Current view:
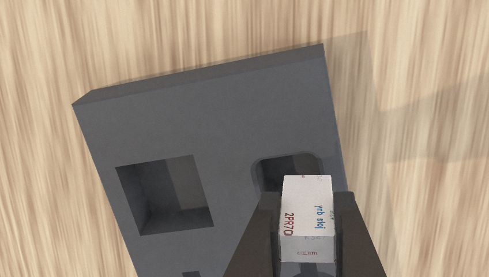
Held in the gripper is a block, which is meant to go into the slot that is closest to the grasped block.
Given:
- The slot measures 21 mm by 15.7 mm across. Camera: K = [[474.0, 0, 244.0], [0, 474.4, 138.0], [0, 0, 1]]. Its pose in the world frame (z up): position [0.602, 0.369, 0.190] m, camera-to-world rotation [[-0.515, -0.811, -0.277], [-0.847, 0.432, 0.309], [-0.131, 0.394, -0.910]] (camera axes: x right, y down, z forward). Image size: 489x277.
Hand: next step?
Twist the block 8.9° counterclockwise, as seen from its rear end. Shift the block 6.3 mm left. Then guide it straight in.
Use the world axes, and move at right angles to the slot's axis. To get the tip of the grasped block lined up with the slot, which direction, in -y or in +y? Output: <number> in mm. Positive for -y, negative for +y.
-6.0
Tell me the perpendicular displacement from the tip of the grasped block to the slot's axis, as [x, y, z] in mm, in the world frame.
[2.3, 6.0, 0.0]
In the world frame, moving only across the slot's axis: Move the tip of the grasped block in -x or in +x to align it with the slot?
+x
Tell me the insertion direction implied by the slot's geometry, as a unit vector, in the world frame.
[0.00, 0.00, -1.00]
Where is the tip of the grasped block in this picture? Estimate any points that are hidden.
x=307, y=187
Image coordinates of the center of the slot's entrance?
x=288, y=179
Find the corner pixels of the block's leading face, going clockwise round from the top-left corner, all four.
x=286, y=176, x=328, y=175, x=329, y=197, x=287, y=198
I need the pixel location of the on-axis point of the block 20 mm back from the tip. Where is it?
x=307, y=222
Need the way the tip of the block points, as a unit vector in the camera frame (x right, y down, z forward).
[0.13, -0.40, 0.91]
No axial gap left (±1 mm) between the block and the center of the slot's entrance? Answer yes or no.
No
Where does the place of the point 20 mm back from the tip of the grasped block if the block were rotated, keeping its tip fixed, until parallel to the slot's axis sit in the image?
x=306, y=222
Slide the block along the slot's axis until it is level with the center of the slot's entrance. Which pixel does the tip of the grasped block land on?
x=307, y=177
